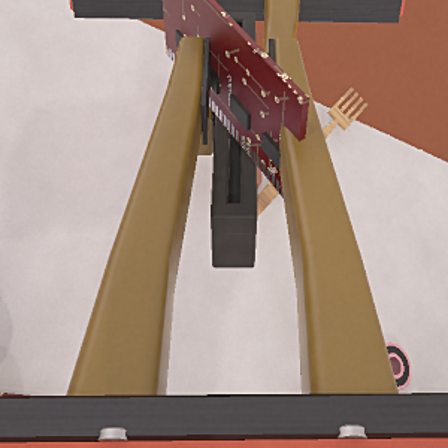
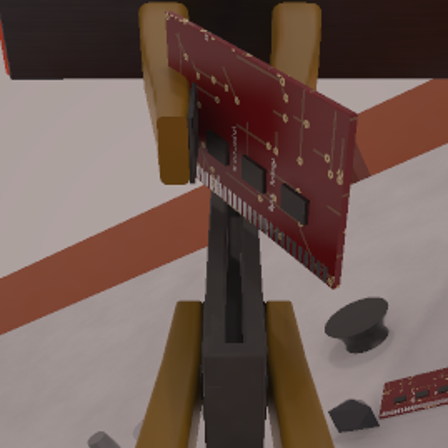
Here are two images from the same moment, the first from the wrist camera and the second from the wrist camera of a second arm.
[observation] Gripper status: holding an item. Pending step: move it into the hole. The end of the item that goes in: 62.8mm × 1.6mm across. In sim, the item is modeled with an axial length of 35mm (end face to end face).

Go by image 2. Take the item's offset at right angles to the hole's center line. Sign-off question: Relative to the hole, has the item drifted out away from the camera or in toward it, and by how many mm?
Out away from the camera, 10 mm
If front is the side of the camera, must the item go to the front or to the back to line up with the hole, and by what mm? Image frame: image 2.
To the front, 10 mm.
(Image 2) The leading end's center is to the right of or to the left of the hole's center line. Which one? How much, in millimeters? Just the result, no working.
3 mm right
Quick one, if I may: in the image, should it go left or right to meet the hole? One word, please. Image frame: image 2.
left
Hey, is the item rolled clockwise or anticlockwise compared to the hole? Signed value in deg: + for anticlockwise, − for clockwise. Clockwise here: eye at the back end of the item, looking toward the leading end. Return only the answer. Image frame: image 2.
32
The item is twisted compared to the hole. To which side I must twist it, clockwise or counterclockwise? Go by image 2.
Clockwise
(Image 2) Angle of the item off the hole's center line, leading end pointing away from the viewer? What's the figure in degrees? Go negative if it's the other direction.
4
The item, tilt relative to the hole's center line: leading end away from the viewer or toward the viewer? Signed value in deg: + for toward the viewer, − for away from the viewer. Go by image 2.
-4
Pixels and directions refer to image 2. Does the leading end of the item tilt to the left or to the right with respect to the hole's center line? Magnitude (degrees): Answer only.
0°
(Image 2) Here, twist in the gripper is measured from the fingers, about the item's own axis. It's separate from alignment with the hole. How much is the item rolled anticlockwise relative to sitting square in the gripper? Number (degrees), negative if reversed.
32
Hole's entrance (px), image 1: (236, 99)
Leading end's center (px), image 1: (224, 121)
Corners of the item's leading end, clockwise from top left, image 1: (168, 55), (173, 54), (295, 203), (289, 206)
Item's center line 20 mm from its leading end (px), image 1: (224, 63)
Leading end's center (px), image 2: (246, 216)
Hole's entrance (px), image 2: (233, 248)
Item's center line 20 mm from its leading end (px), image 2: (247, 130)
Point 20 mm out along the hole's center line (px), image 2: (233, 158)
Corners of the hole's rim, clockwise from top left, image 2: (227, 182), (239, 182), (242, 341), (225, 341)
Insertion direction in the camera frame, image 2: [0.00, 0.82, 0.57]
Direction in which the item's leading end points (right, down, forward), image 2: [-0.01, 0.78, 0.62]
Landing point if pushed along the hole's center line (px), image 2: (246, 226)
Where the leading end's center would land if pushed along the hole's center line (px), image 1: (224, 127)
